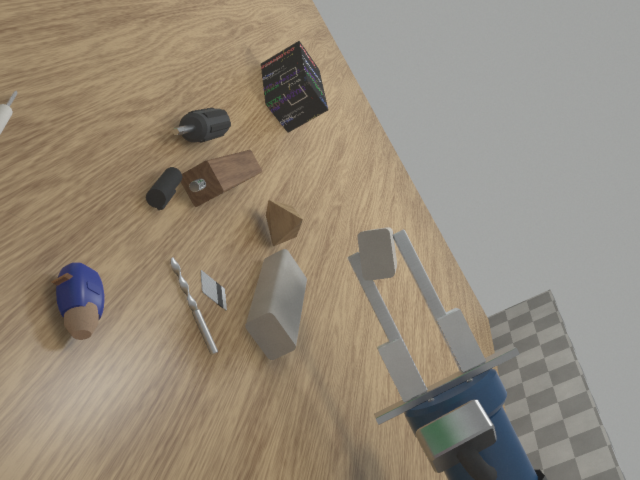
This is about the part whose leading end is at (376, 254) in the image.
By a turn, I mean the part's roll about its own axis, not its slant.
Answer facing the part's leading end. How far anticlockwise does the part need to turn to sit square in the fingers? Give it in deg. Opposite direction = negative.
19
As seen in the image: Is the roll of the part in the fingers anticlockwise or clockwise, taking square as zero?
Clockwise
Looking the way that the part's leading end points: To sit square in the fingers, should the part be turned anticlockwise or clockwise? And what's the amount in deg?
Clockwise, 19 degrees
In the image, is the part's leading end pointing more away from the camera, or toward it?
Toward
